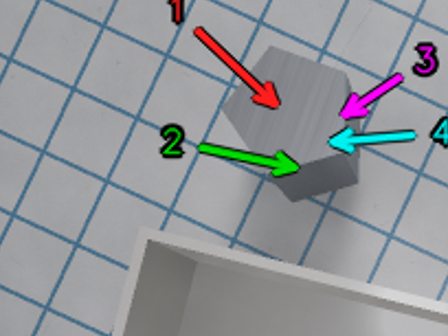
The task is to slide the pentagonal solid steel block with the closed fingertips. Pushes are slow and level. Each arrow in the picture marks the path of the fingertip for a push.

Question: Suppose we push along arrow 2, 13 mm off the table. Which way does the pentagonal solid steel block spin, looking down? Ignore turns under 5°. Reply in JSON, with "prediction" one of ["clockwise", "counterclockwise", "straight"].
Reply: {"prediction": "counterclockwise"}
